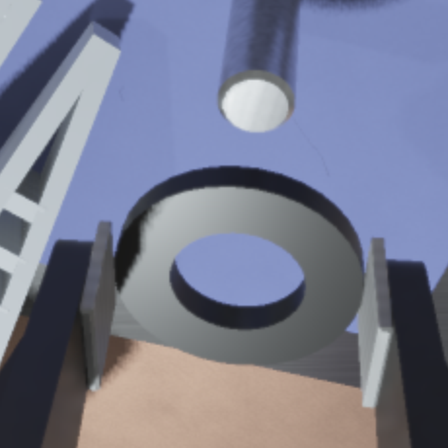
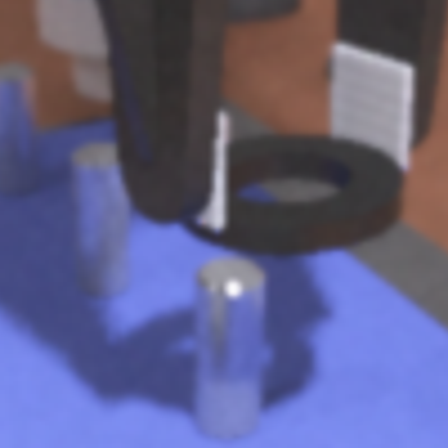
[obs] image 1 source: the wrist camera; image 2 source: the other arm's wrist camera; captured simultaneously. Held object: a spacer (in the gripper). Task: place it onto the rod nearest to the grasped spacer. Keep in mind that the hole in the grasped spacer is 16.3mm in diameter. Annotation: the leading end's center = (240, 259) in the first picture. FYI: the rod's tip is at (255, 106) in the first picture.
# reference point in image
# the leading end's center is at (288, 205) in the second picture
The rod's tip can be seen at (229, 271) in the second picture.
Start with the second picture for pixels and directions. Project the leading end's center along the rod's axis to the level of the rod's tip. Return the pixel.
(285, 305)

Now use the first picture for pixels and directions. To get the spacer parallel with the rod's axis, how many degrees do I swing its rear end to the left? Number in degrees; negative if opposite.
-2

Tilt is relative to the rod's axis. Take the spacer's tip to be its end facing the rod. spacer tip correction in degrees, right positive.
-2

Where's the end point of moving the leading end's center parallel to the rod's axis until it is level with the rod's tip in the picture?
(248, 178)

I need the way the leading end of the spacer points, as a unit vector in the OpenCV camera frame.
[0.11, -0.65, 0.76]

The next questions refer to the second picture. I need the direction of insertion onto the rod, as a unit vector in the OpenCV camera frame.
[0.01, 0.90, 0.44]

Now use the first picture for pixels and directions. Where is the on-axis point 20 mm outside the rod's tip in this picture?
(244, 218)

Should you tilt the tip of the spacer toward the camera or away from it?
toward

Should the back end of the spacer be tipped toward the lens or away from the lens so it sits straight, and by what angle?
Away from the lens, 3°

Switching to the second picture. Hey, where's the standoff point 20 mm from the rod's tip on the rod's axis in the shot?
(230, 138)

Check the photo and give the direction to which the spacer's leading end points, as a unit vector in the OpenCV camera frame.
[0.06, 0.90, 0.42]

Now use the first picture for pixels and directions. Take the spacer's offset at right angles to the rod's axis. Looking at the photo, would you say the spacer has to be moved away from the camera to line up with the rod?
No

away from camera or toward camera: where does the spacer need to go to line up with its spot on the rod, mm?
toward camera, 12 mm

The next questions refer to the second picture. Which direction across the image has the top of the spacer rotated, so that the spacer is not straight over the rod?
Left

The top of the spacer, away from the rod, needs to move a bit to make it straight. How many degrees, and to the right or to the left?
3° to the right
